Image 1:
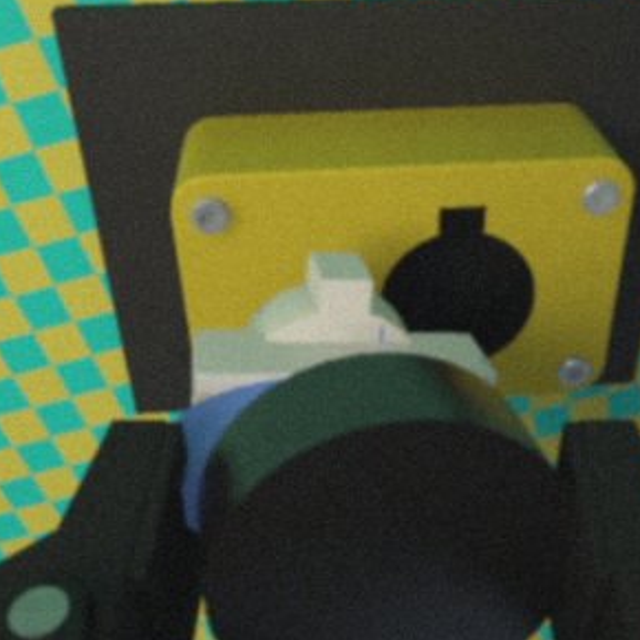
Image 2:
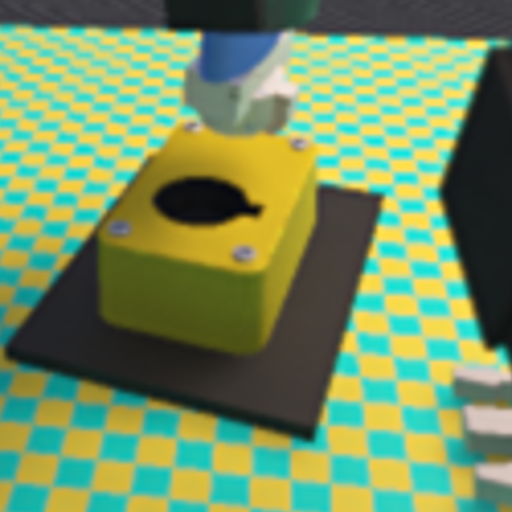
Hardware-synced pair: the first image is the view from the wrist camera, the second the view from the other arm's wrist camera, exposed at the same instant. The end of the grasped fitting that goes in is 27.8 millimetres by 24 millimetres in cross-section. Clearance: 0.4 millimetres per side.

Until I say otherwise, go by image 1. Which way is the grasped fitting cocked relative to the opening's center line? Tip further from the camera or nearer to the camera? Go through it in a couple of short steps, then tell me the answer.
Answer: If it were straight, the grasped fitting would be seen about 34° from end-on
It's seen about 28° from end-on
Its back end leans 34 - 28 = 6° nearer to the camera, so its tip points further from the camera
Answer: further
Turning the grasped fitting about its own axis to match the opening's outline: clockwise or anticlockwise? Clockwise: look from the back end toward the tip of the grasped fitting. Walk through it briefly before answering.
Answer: Across its tip, its midline runs from [250, 346] to [383, 347]
Matched to the opening, that would run from [250, 354] to [383, 338]
So it's rolled about 8° clockwise
Answer: anticlockwise
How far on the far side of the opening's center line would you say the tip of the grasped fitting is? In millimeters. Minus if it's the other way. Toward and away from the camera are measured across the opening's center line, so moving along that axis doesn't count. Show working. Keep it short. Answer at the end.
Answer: Image 1: tip at [318, 346], opening at [457, 302]
Image 2: tip at [234, 116], opening at [200, 200]
Let g be the gap along the axis, d the offset away from image 1's camera, and s the offset to the right in image 1
s ≈ -21.5 mm
In image 1 it looks -0.1 mm out along the axis: 0.54 g + 0.83 d + 0.12 s = -0.1
In image 2 it looks 22.3 mm out along the axis: 0.85 g + 0.08 d - 0.52 s = 22.3
Solving: g = 13.6 mm, d = -5.9 mm
Answer: -5.9
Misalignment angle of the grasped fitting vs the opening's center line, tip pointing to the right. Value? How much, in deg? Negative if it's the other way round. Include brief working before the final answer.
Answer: Tip at [318, 346]
30 mm back along its center line: [359, 465]
If it were straight, that would be at [329, 493]
The difference has a component of 36.2 px to the right
At about 8.81 px/mm, that's 36.2 / 8.81 = 4.1 mm
Its back end leans asin(4.1 / 30) = 8° that way, so its tip points to the left
Answer: -8
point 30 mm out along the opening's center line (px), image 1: [495, 422]
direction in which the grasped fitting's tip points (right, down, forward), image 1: [-0.21, -0.48, 0.85]
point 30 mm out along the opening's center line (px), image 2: [200, 93]
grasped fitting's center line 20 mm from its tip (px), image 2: [241, 53]
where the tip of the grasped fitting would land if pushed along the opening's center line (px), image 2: [233, 161]
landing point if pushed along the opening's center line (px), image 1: [314, 297]
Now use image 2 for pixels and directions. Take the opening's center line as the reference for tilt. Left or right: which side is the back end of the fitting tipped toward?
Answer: Right
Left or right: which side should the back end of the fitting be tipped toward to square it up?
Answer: Left
